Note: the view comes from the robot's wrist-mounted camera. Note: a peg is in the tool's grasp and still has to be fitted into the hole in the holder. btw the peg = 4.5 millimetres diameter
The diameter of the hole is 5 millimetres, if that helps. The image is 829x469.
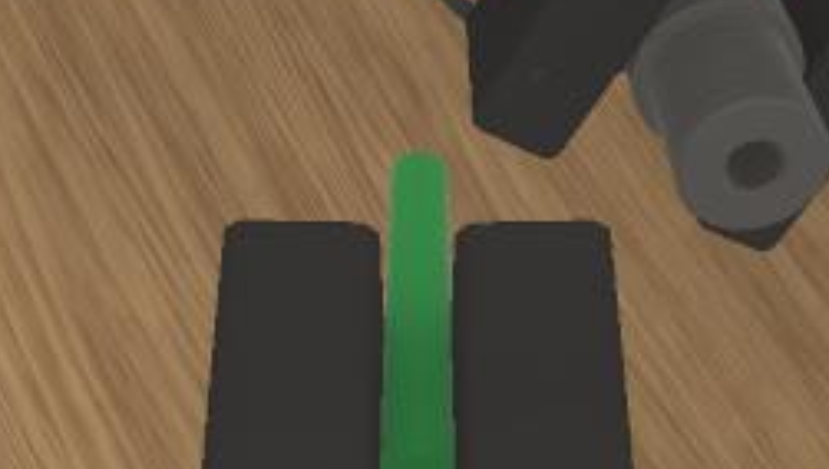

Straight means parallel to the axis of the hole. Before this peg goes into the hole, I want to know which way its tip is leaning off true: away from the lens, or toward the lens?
Toward the lens

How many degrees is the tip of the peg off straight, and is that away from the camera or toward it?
3.6°, toward the camera

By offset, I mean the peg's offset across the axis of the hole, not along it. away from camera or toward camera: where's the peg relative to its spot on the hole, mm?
toward camera, 8.4 mm

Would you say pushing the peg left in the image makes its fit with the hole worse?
Yes
